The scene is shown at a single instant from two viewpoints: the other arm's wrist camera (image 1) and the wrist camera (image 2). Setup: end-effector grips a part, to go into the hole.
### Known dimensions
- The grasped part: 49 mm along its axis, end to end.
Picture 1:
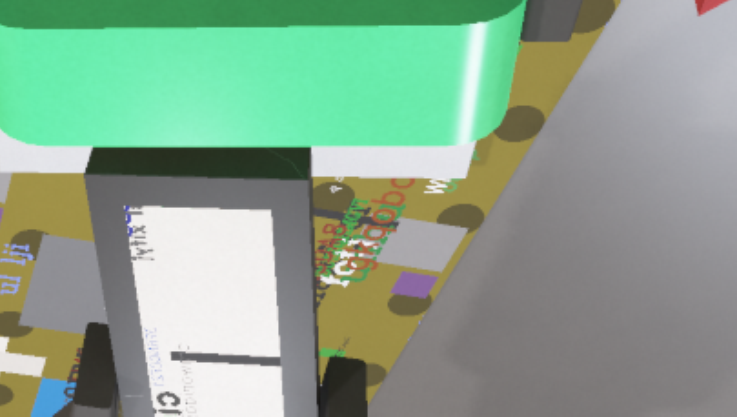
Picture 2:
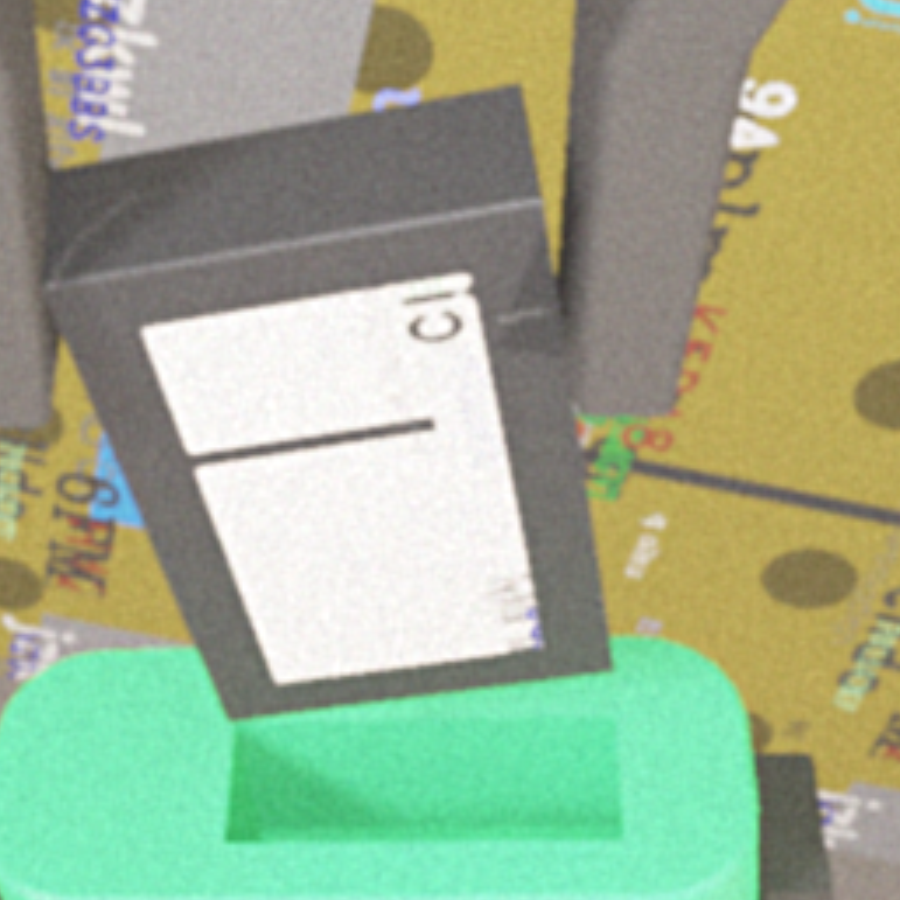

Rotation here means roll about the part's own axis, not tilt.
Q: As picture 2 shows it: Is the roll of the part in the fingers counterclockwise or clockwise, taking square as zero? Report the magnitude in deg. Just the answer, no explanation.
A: counterclockwise, 3°
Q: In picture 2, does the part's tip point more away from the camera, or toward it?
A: away
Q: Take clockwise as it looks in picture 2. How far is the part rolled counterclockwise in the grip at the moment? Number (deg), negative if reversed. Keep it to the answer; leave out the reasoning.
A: 3
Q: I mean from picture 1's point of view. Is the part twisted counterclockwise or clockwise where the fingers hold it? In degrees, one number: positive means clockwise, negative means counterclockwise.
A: 3
